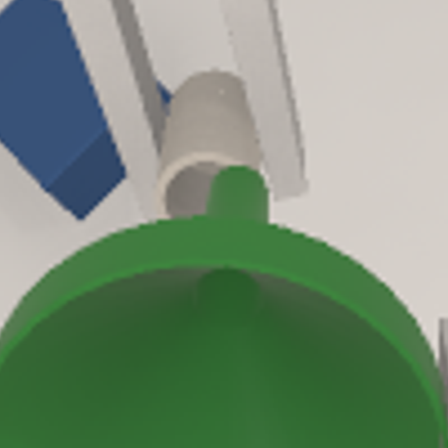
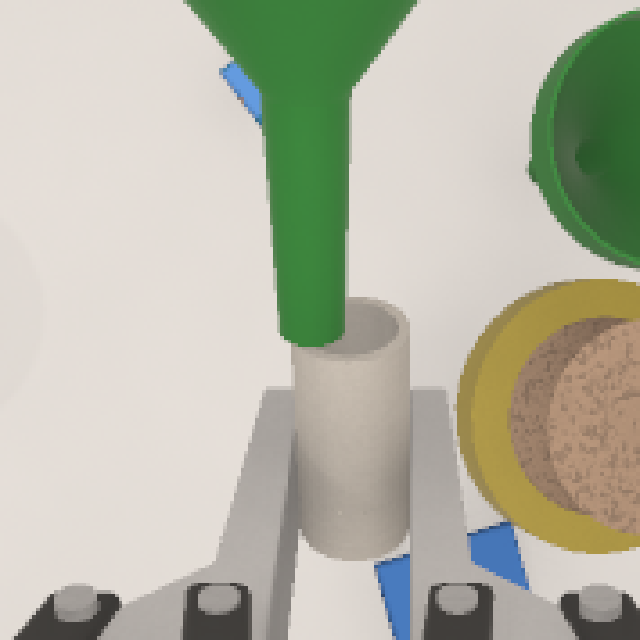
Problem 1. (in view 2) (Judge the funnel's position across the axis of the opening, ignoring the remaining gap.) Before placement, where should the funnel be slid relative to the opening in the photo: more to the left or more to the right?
It should be slid more to the right.
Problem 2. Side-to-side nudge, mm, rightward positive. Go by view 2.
4.8 mm
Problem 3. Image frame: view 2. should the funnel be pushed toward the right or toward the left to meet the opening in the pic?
toward the right
